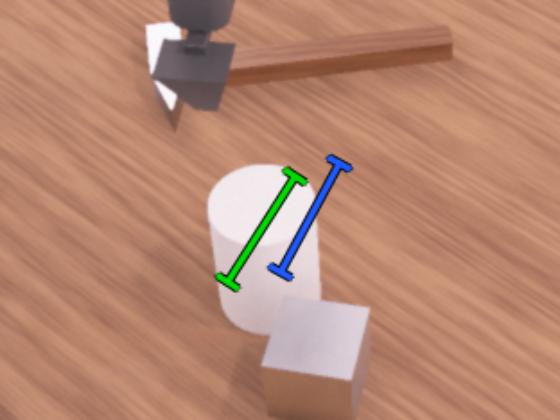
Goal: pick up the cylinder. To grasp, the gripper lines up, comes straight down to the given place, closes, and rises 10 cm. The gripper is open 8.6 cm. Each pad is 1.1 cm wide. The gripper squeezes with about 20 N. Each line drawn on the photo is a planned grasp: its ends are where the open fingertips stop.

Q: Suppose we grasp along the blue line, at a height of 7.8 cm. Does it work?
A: No
